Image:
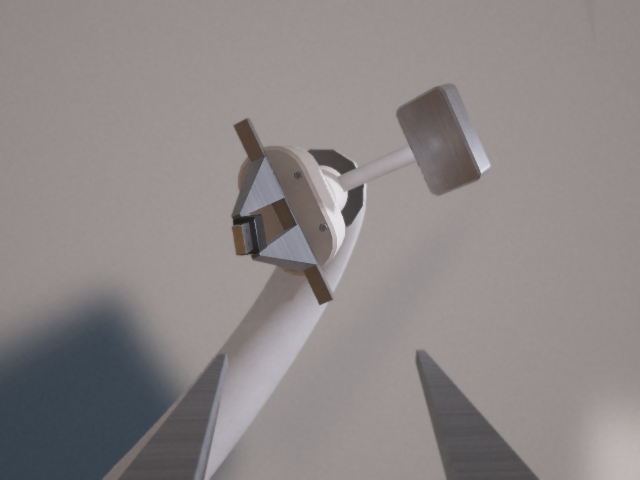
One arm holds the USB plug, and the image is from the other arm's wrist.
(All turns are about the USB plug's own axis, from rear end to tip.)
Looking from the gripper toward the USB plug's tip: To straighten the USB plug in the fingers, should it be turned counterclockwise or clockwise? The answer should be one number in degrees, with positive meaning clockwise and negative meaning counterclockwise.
17
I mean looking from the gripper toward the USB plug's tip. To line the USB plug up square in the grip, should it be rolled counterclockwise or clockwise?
clockwise
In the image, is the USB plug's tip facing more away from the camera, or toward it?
toward
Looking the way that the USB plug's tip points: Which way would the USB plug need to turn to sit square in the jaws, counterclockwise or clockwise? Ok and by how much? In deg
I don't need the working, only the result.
clockwise, 17°
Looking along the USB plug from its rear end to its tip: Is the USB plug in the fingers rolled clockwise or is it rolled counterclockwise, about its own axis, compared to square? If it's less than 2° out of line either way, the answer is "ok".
counterclockwise
